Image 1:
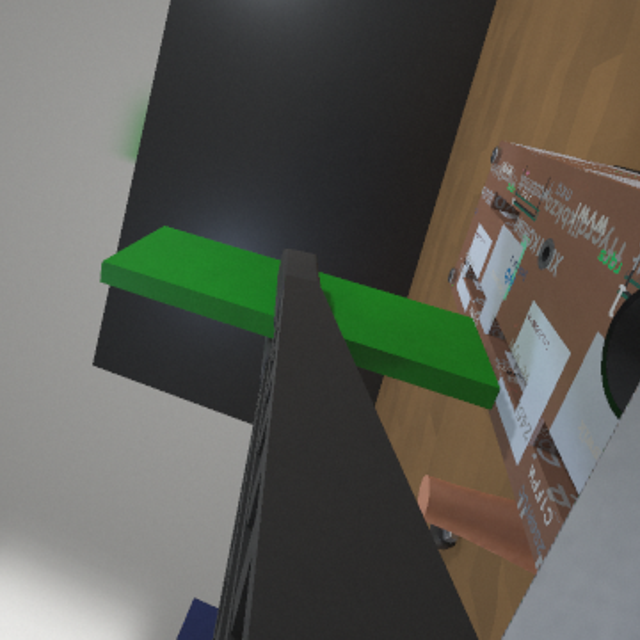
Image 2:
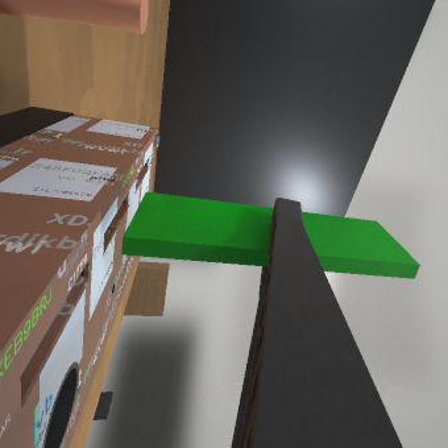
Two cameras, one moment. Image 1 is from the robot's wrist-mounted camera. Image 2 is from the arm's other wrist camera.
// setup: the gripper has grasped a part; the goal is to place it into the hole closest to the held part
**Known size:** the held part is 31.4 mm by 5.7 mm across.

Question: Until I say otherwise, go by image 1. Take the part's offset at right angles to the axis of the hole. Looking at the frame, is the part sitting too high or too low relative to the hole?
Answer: Too low
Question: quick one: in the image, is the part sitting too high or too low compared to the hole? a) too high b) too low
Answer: b
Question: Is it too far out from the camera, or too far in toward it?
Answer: Too far in toward the camera, 1.6 mm.
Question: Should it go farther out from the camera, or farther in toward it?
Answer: Farther out from the camera, 1.6 mm.
